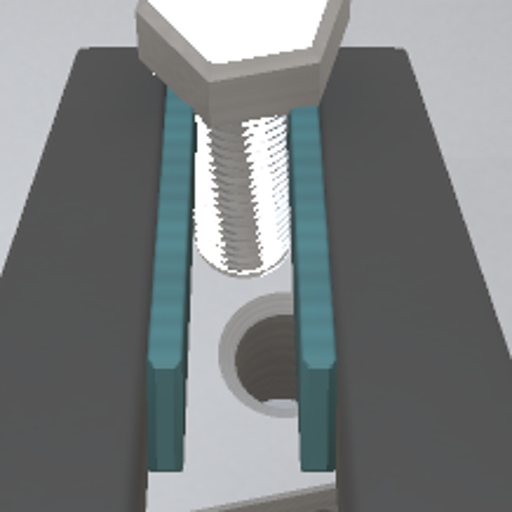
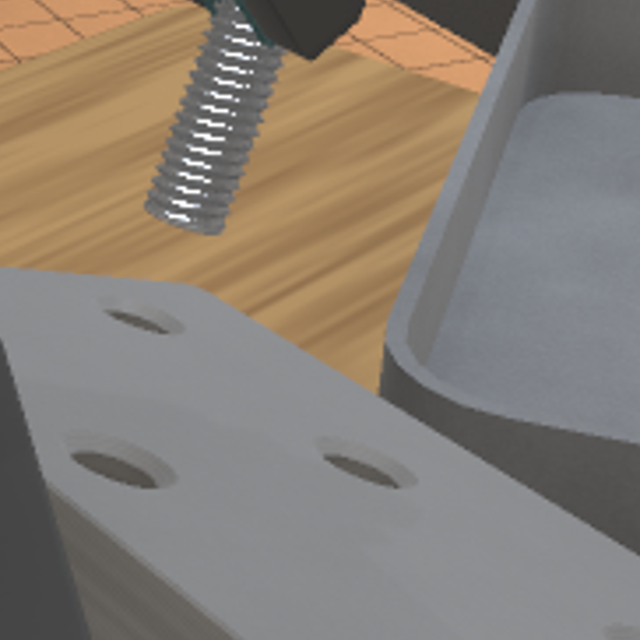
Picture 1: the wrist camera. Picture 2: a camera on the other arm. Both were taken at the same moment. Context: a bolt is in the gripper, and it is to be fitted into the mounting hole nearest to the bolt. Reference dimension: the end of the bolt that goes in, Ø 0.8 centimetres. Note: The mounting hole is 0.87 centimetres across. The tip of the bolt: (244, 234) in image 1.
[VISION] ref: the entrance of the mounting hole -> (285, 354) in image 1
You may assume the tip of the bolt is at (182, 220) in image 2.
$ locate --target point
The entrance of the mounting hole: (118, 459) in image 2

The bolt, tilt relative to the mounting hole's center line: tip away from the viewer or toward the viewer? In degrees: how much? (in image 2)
0°
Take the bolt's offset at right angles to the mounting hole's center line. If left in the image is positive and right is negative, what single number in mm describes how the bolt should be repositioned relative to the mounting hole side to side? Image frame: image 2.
-1.9 mm
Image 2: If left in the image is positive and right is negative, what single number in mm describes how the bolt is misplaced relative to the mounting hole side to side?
+1.9 mm
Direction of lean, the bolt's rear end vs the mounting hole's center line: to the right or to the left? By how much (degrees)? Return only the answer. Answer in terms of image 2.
0°
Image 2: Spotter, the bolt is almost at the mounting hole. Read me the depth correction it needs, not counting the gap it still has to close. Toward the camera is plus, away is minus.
+3.0 mm
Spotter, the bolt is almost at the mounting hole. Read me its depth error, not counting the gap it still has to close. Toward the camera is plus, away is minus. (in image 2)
-3.0 mm
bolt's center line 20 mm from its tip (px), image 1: (244, 108)
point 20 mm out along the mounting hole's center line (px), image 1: (289, 252)
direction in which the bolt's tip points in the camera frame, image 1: [0.00, 0.54, 0.84]
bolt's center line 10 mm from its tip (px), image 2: (219, 117)
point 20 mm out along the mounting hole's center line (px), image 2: (189, 262)
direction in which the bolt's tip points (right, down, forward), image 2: [-0.29, 0.92, 0.28]
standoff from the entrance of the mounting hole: 22.8 mm
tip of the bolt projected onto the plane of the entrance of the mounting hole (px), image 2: (102, 442)
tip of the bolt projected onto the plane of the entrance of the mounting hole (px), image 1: (243, 351)
